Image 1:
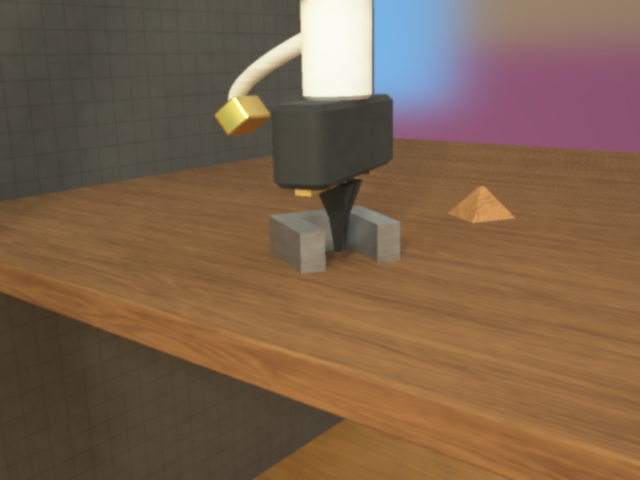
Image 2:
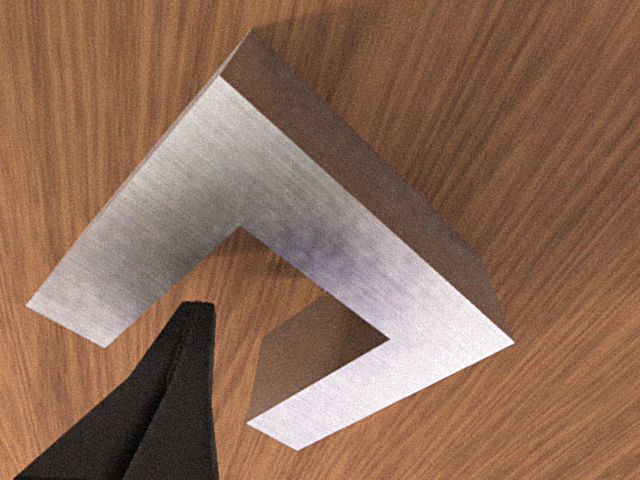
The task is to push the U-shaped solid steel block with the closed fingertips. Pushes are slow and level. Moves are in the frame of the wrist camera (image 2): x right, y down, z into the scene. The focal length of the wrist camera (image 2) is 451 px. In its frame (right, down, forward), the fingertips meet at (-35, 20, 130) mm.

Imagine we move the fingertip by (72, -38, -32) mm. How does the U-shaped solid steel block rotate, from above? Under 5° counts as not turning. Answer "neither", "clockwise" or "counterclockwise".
neither

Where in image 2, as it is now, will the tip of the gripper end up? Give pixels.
(493, 155)

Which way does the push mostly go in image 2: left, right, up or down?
right

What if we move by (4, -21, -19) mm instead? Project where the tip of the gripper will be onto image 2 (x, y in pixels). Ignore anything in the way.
(197, 232)
